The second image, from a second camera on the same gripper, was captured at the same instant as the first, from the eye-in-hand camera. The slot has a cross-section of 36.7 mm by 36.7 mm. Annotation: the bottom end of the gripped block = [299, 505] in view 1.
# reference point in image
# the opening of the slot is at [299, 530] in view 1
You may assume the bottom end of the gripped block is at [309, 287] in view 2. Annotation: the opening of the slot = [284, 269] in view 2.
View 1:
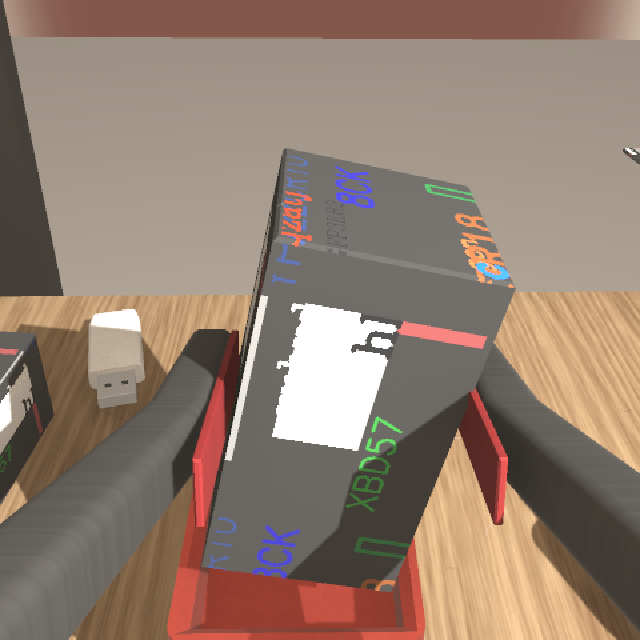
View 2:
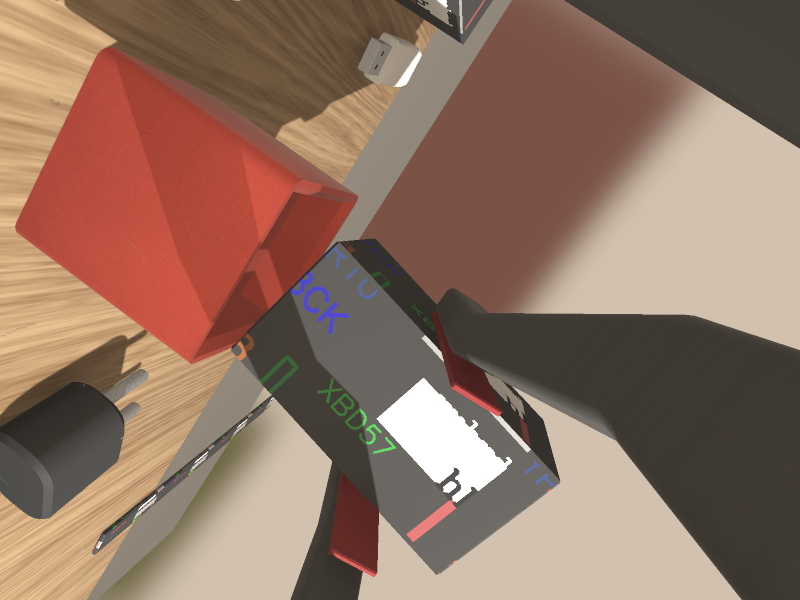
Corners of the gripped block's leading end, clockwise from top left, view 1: [225, 433], [373, 456], [386, 591], [204, 566]
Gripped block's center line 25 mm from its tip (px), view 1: [329, 404]
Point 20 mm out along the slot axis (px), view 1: [298, 455]
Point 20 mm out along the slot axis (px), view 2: [354, 320]
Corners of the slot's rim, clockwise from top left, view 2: [295, 196], [349, 206], [277, 320], [202, 349]
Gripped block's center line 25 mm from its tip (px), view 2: [382, 367]
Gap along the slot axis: 7 mm
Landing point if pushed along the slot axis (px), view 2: [285, 269]
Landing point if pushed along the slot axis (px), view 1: [299, 530]
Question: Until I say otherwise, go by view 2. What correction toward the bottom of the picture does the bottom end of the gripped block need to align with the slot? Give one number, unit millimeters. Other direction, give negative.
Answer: 0
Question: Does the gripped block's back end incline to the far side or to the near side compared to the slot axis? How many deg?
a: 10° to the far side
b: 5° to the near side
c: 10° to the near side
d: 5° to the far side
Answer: d
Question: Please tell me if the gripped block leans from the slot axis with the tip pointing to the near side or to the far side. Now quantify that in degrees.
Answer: 5° to the near side
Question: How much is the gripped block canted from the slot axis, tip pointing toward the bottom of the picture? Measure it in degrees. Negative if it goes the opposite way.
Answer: -12
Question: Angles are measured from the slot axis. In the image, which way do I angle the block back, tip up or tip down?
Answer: Tip down
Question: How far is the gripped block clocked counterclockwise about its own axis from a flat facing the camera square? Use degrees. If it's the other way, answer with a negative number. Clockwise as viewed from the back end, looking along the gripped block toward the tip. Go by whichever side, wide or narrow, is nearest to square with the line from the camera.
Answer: 19
